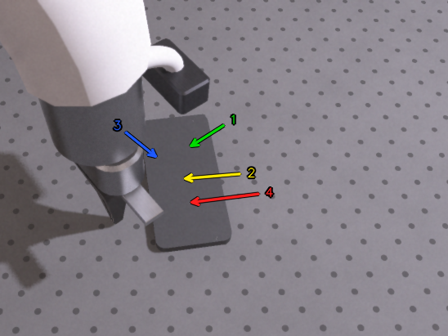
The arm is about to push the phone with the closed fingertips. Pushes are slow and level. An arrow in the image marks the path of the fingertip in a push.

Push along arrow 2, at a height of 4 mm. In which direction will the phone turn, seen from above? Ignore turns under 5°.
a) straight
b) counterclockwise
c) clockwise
a
